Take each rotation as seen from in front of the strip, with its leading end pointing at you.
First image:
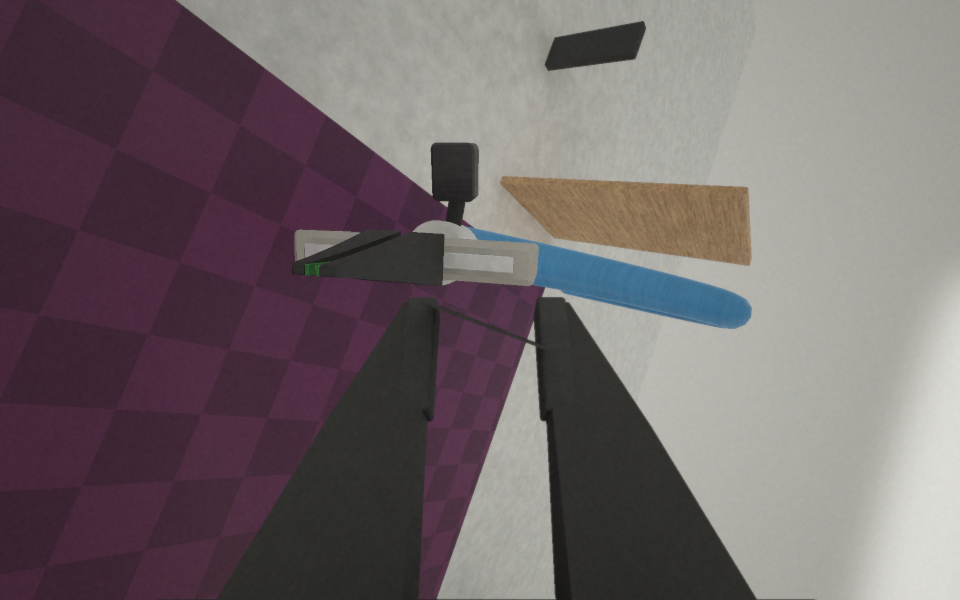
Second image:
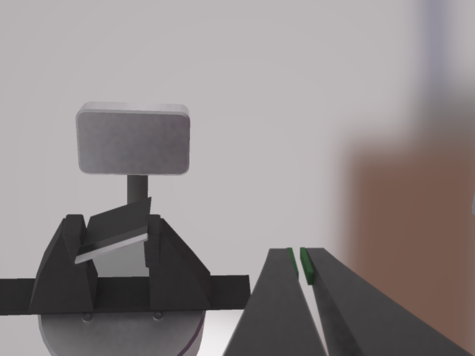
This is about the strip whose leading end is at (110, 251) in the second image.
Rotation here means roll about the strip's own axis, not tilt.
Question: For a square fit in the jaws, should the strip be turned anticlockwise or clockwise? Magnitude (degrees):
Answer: 21° clockwise
